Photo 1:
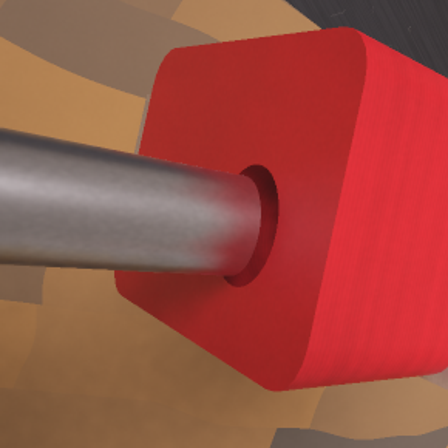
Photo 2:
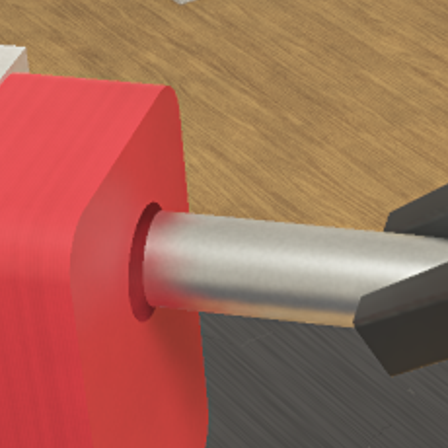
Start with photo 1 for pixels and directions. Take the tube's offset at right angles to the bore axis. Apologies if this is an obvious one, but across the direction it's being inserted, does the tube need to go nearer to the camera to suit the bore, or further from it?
further
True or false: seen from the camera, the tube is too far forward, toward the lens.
True
